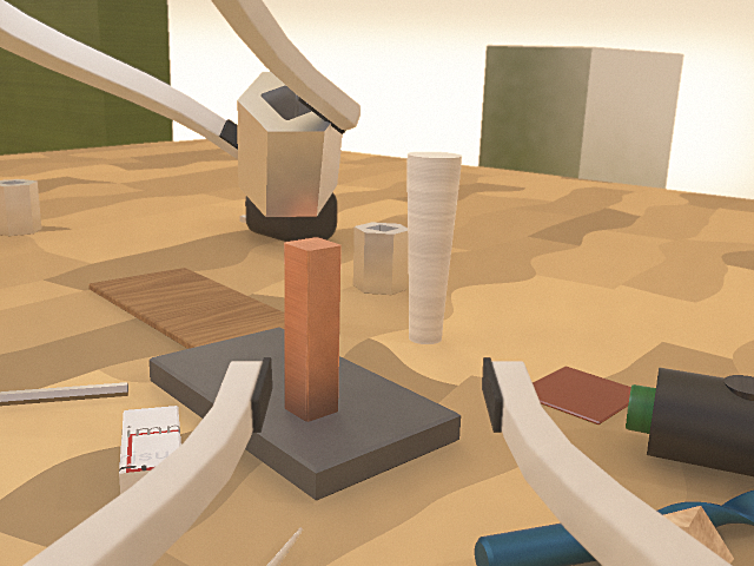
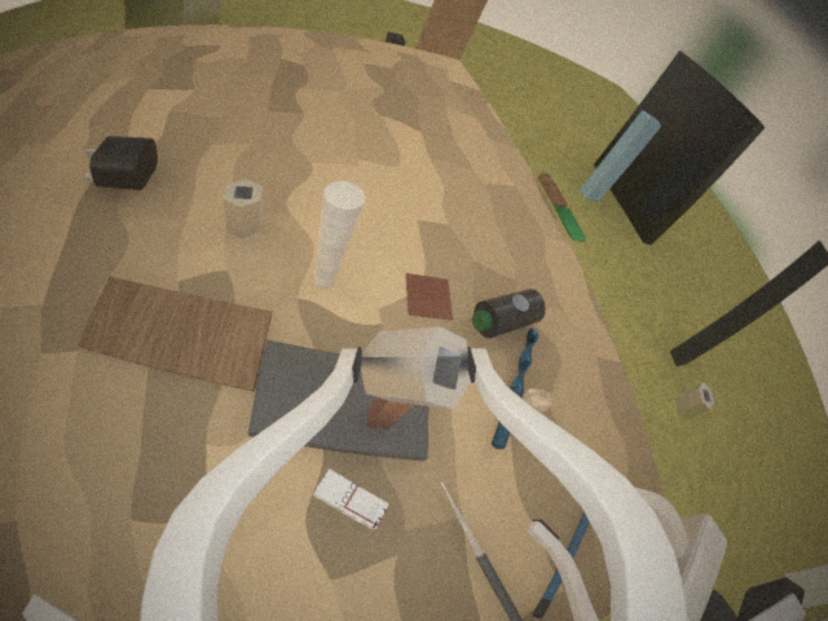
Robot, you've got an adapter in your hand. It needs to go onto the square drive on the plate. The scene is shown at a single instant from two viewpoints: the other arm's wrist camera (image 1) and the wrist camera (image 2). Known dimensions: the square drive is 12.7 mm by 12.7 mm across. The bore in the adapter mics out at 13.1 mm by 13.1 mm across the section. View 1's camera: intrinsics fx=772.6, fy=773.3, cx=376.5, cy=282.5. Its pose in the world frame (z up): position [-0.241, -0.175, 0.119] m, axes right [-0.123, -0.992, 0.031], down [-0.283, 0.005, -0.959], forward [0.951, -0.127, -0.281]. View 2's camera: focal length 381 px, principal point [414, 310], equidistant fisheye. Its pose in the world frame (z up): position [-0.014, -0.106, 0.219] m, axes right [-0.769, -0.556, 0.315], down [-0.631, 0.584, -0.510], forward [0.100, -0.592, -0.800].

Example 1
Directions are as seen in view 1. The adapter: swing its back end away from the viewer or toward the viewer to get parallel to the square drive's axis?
Away
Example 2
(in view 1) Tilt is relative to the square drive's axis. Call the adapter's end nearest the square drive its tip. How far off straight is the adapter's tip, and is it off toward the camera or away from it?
34°, away from the camera
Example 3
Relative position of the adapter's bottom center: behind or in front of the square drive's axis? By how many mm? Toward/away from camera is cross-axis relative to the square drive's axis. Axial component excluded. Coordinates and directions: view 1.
11.3 mm behind
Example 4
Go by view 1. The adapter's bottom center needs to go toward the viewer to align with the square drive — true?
Yes
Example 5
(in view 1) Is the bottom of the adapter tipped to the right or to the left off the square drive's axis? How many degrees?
3° left
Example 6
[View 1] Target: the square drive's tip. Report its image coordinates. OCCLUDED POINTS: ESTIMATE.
[312, 243]
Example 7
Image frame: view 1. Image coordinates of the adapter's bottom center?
[288, 186]
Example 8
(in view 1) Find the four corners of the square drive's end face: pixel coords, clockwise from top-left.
[282, 242], [316, 237], [342, 245], [308, 251]
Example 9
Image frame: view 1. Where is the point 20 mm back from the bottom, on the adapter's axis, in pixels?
[290, 135]
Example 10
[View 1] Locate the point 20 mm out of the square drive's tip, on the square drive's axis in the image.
[313, 177]
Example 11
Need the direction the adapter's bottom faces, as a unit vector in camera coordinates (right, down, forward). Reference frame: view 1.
[-0.12, 0.63, 0.76]
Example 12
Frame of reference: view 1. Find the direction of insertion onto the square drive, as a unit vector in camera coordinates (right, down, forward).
[-0.03, 0.96, 0.28]
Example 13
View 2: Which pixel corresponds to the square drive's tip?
[406, 385]
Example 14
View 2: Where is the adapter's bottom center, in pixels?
[386, 367]
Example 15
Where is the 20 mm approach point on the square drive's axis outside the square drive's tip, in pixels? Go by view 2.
[421, 369]
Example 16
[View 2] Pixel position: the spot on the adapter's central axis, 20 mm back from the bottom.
[421, 368]
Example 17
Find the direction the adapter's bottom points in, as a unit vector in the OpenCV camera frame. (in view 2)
[-0.71, 0.08, 0.70]
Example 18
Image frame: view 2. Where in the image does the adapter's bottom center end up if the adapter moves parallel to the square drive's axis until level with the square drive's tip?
[377, 380]
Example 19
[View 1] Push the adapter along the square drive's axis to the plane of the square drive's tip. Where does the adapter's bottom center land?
[288, 235]
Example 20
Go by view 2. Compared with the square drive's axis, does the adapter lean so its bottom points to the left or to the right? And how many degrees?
28° left
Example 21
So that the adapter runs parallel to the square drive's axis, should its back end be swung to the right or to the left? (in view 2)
Left
